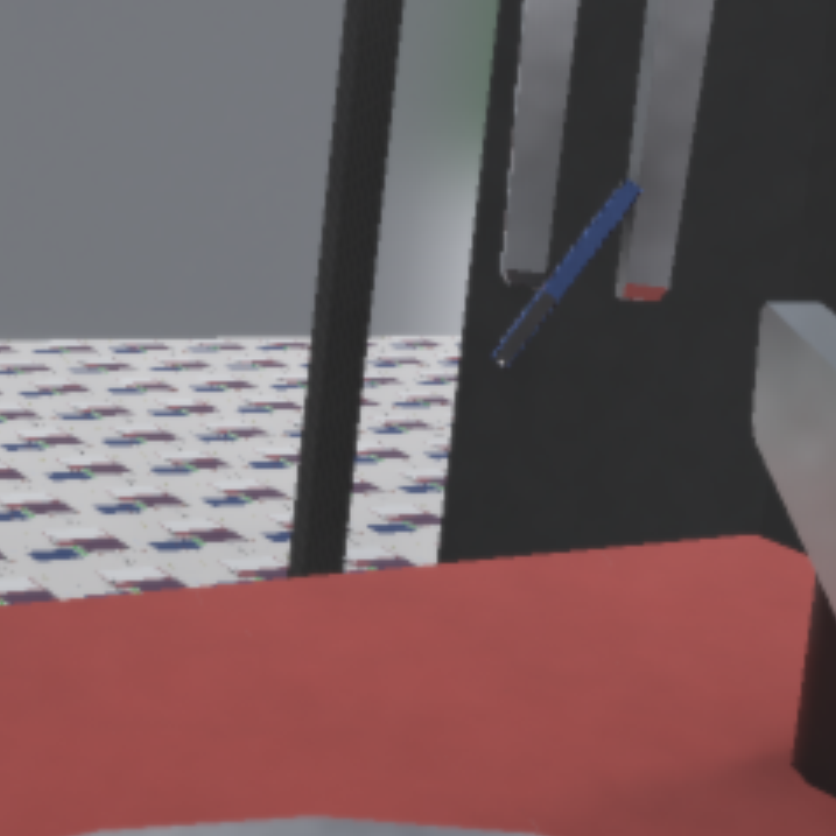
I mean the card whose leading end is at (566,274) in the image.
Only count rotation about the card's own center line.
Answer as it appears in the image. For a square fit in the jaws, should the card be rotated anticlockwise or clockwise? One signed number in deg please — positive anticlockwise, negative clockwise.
30
